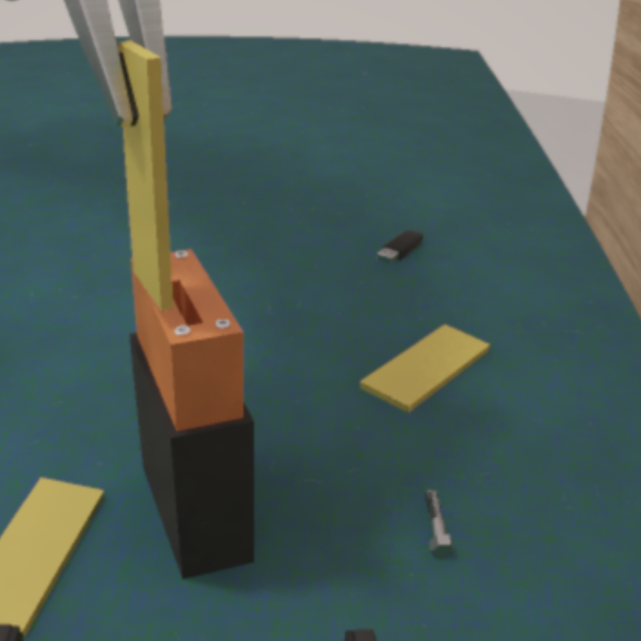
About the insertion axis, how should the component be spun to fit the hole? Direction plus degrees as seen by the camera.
CW 5°

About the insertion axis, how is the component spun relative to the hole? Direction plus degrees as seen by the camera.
CCW 5°

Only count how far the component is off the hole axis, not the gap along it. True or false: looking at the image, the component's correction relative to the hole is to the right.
True

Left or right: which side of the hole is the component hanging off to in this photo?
left
